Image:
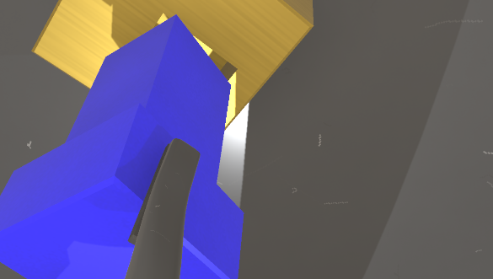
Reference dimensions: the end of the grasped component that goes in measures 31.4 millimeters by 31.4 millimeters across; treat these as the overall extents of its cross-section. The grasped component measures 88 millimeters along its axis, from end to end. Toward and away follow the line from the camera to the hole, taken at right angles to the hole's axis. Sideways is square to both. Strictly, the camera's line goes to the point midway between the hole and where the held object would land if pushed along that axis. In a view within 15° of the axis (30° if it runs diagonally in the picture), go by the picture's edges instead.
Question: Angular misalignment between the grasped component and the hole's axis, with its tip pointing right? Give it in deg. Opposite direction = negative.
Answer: -5
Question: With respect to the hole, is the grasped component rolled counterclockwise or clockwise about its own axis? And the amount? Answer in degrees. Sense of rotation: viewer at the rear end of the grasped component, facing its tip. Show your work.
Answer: Across its tip, its midline runs from [141, 36] to [195, 100]
Matched to the hole, that would run from [131, 46] to [205, 92]
So it's rolled about 21° clockwise
Final answer: 21° clockwise
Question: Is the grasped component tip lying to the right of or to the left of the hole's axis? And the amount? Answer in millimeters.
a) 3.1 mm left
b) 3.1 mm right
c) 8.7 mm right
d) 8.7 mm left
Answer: a
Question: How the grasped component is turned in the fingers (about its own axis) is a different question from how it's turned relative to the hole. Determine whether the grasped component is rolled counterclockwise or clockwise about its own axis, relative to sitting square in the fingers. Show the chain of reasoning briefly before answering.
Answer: Across its tip, its midline runs from [141, 36] to [195, 100]
Square in the fingers, that would run from [131, 45] to [205, 93]
So it's rolled about 20° clockwise
Final answer: Clockwise
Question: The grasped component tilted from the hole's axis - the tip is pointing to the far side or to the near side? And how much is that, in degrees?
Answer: 8° to the near side
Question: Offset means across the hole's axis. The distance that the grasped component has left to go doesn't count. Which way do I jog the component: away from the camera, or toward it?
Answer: away
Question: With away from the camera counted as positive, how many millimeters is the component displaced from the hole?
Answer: -3.0 mm
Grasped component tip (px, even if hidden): [170, 70]
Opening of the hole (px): [177, 74]
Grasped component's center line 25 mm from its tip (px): [157, 112]
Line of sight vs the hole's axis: 27°
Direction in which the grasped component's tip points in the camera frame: [0.00, -0.72, 0.69]
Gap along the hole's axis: 6.0 mm
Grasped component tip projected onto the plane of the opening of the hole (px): [173, 63]
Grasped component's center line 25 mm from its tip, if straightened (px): [154, 101]
